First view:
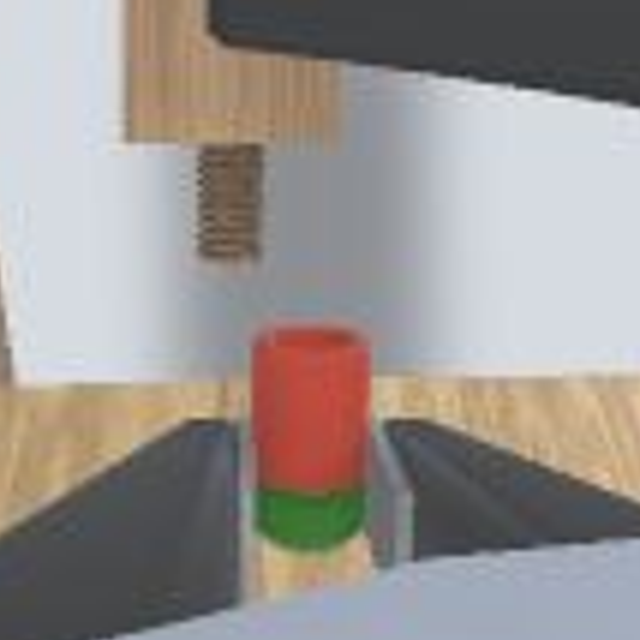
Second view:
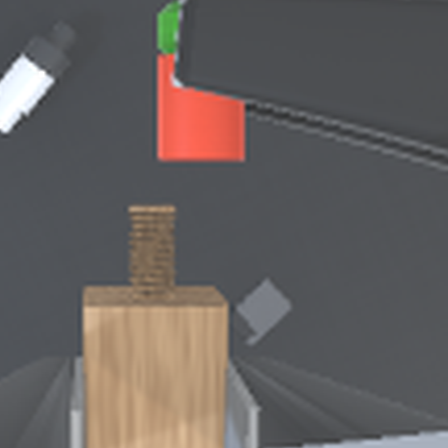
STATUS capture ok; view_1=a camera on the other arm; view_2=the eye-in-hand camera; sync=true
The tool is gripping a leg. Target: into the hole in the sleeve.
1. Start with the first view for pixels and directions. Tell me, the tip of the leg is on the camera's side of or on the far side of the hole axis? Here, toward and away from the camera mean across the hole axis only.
Far side

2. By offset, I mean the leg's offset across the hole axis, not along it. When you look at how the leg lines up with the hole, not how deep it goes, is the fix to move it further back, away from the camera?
No

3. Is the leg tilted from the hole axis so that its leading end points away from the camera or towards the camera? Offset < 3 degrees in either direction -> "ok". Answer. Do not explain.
ok

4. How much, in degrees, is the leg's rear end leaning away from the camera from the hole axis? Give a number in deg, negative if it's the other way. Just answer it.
0.0
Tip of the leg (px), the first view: (230, 258)
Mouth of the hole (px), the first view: (311, 339)
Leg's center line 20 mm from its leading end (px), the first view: (230, 85)
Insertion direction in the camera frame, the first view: [0.00, 0.94, 0.34]
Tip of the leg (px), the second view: (152, 206)
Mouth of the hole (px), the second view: (201, 159)
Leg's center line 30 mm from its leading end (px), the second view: (152, 384)
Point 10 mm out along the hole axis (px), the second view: (201, 223)
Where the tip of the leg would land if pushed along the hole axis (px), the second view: (152, 158)
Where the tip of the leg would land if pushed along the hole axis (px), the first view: (230, 323)

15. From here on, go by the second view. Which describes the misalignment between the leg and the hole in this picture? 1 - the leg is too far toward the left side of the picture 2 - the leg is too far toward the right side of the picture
1

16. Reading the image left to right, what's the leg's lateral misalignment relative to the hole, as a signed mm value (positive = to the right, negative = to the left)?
-7.8 mm

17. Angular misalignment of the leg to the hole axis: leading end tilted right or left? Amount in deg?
0.0 degrees
